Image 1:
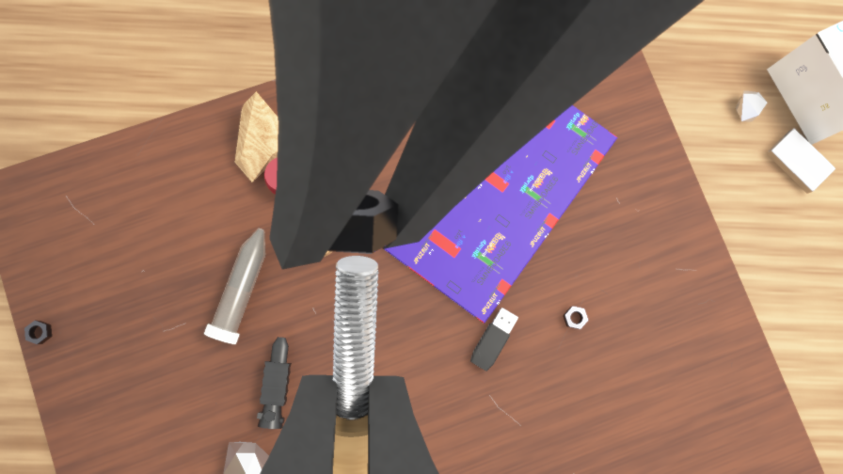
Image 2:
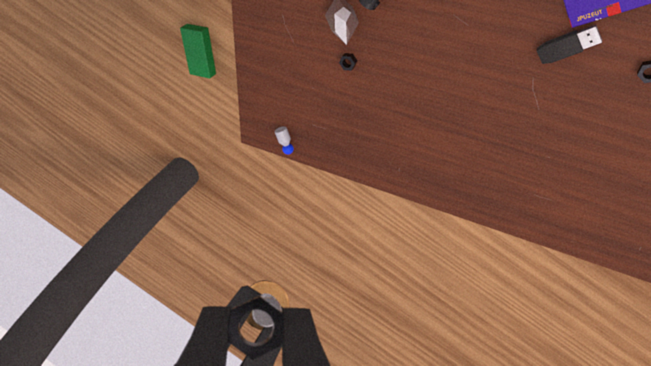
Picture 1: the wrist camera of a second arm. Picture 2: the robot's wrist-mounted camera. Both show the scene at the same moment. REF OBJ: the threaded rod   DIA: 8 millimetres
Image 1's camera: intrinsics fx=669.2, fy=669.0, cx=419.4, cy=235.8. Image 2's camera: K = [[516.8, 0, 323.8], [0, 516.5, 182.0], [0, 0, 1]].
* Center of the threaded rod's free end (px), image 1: (357, 264)
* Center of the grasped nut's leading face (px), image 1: (353, 238)
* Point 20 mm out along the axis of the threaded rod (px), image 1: (361, 157)
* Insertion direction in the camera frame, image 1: [-0.07, 0.92, 0.38]
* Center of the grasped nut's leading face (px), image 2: (256, 325)
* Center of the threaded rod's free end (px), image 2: (267, 311)
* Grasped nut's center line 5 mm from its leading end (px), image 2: (256, 327)
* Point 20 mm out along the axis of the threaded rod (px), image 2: (268, 317)
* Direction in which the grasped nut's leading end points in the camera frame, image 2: [-0.12, 0.18, 0.98]
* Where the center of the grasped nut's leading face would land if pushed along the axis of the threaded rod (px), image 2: (256, 323)
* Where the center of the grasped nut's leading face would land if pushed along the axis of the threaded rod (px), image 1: (352, 273)
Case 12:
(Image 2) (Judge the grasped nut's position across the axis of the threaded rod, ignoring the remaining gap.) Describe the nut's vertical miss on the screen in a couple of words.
Too far down
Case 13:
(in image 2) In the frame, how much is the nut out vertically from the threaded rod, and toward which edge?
3 mm, toward the bottom edge
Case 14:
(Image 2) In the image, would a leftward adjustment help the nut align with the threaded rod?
No
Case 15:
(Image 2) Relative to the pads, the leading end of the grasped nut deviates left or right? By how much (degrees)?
0°
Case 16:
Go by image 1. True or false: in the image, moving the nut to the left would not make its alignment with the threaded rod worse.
False
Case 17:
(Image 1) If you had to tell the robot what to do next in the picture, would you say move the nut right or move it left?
I'd say move it right.
